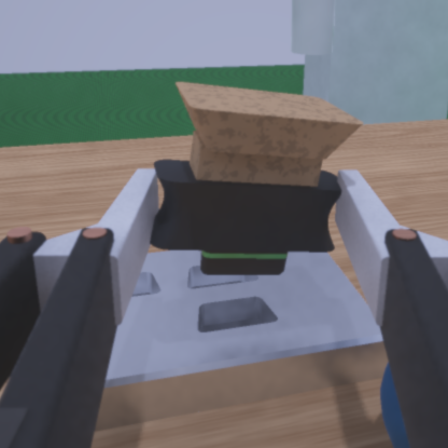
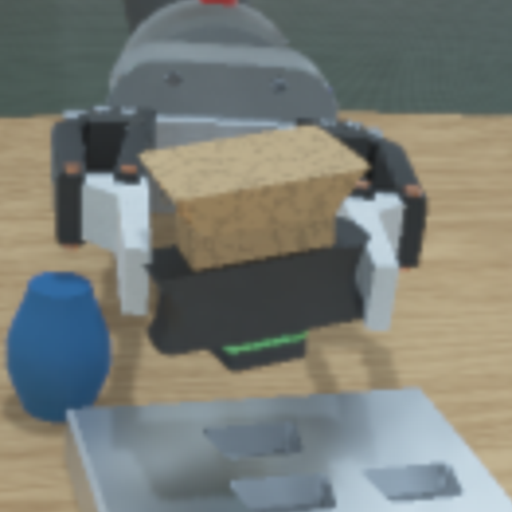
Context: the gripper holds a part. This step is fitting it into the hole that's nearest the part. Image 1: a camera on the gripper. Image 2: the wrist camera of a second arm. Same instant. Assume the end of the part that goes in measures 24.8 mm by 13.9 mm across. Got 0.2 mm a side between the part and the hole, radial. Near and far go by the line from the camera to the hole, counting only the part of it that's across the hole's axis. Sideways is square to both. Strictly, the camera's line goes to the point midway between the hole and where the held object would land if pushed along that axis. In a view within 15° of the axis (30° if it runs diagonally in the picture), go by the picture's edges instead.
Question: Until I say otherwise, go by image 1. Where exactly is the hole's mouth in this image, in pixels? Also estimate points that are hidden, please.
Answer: x=234, y=313
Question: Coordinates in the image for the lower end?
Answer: x=238, y=263
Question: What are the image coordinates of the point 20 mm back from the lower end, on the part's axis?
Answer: x=248, y=200
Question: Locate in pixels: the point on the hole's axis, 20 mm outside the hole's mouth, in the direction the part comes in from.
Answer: x=234, y=257
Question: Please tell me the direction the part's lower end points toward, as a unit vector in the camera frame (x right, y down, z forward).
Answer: [-0.15, 0.95, 0.27]
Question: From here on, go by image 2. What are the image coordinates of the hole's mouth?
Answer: x=256, y=440
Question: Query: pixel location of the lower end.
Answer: x=260, y=352
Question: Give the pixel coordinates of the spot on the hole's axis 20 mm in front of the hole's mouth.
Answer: x=266, y=367
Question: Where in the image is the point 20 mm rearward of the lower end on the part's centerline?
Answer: x=257, y=276
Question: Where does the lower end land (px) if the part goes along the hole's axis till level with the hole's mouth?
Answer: x=250, y=428
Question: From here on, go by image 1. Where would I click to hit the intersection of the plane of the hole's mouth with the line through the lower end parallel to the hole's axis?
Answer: x=237, y=323
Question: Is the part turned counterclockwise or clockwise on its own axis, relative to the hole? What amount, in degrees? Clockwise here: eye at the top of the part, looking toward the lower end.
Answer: 1 degree counterclockwise
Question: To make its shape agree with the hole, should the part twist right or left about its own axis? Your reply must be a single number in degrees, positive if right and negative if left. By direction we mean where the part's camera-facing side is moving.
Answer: -1
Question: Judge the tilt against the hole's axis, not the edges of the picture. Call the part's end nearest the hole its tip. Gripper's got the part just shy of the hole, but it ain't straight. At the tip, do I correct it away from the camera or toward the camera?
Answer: Away
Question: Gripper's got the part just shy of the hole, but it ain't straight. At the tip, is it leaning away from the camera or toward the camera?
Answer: Toward
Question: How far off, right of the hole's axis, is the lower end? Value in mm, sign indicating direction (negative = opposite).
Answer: 1.0
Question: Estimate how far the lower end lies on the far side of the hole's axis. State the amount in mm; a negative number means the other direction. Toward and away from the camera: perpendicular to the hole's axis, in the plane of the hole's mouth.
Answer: -5.3
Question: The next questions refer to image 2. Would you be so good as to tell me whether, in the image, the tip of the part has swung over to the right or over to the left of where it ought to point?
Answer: It has swung 8° over to the right.
